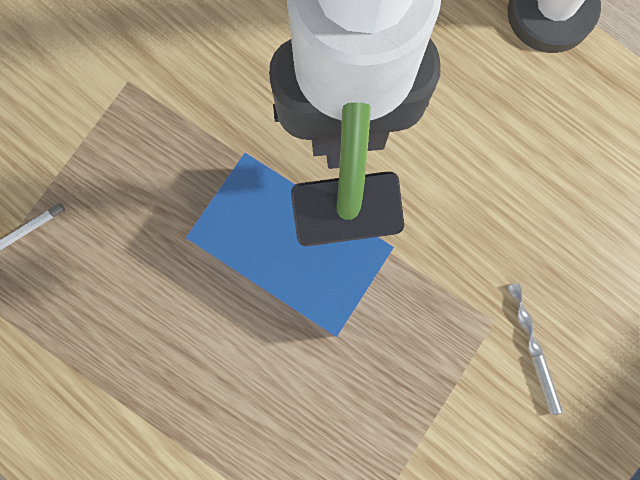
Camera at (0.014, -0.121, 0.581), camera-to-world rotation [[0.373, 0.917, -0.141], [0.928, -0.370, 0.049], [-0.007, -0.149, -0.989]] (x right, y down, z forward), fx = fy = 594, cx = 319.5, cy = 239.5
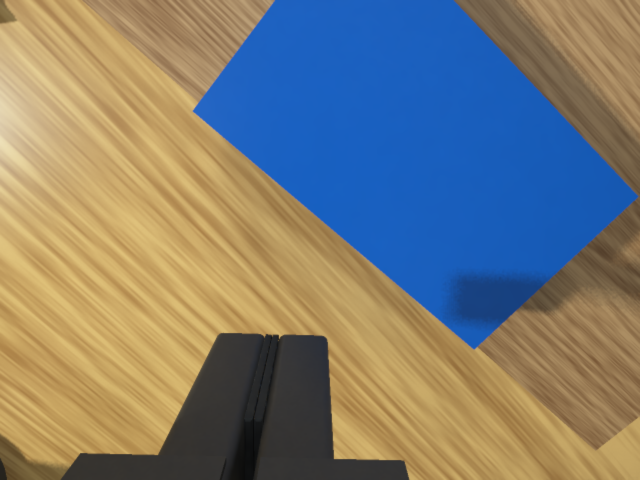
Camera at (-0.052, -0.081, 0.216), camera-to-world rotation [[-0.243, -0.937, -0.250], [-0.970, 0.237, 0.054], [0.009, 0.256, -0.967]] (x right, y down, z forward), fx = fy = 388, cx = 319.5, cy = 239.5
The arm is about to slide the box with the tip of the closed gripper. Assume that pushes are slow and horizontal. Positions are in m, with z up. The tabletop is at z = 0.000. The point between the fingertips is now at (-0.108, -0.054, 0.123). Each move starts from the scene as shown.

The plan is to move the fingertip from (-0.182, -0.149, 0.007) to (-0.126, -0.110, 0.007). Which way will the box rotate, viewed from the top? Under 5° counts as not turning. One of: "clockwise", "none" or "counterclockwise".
clockwise

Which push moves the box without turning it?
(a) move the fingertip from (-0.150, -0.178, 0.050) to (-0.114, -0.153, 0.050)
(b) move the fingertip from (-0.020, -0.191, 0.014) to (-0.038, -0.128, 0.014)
(a)

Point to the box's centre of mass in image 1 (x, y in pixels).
(291, 246)

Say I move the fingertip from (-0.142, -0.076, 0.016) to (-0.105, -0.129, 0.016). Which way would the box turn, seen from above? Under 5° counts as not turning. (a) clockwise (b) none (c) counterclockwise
c

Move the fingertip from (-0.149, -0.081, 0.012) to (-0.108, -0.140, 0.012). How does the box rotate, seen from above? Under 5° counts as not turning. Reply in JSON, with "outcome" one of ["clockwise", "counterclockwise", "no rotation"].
{"outcome": "counterclockwise"}

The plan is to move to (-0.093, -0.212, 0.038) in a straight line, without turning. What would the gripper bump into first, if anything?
The box
